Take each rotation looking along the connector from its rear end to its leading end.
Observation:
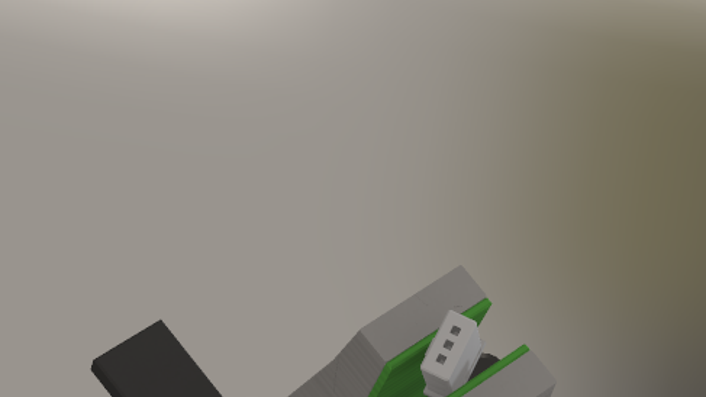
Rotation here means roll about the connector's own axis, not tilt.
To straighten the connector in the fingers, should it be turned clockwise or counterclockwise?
counterclockwise

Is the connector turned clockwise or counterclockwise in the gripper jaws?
clockwise
